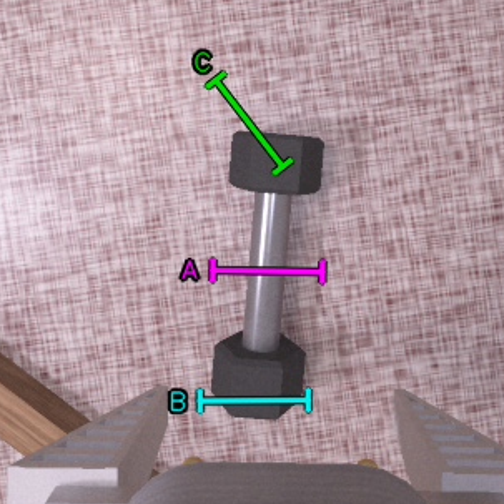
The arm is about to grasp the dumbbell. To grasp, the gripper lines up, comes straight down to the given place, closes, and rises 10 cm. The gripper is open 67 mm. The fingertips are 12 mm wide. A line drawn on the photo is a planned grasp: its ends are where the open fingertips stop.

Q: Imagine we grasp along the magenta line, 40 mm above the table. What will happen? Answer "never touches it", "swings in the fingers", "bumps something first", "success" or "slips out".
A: never touches it
